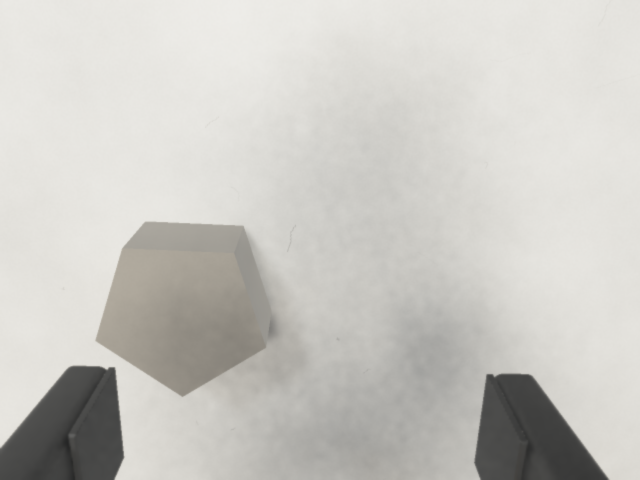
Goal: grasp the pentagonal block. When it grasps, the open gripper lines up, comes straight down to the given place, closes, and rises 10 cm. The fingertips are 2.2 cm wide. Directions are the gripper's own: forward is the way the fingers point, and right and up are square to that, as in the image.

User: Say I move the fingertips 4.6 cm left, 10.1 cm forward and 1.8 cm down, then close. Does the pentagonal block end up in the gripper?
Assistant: Yes.

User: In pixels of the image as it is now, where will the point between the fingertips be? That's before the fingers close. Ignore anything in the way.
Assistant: (182, 287)

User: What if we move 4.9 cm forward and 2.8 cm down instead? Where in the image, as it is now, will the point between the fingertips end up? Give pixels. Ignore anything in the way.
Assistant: (304, 395)

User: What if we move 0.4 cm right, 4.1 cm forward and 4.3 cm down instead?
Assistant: (315, 455)

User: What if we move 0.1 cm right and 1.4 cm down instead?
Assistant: (304, 472)

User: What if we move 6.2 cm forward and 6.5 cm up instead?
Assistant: (309, 64)

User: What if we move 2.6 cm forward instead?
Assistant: (303, 350)

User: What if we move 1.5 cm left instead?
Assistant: (226, 414)

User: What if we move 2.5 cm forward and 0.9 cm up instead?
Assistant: (303, 320)

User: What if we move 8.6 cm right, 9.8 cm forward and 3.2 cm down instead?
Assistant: (531, 331)
